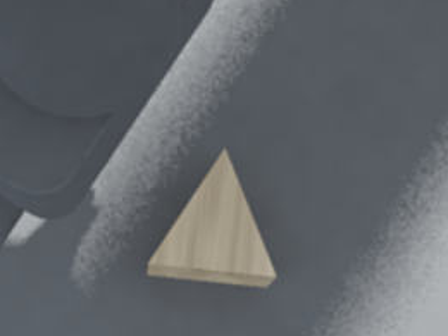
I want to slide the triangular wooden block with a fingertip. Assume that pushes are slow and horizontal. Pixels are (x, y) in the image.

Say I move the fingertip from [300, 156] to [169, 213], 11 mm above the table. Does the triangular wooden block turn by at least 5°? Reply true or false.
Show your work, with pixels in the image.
In the image, it goes mostly left.
The center of mass is at [213, 236].
The push's line passes above the center of mass.
Pushing left, above the center of mass, turns it counterclockwise.
Answer: true
